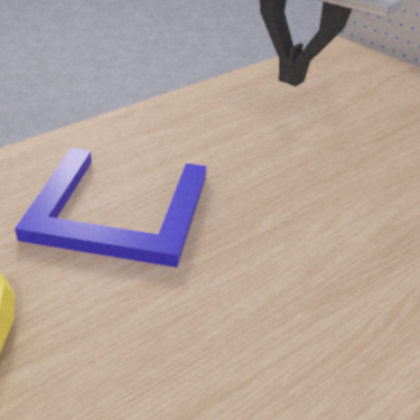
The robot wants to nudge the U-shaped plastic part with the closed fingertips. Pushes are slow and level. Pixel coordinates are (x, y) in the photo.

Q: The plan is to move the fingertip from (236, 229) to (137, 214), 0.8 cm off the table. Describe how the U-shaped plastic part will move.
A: It slides along with almost no turn.
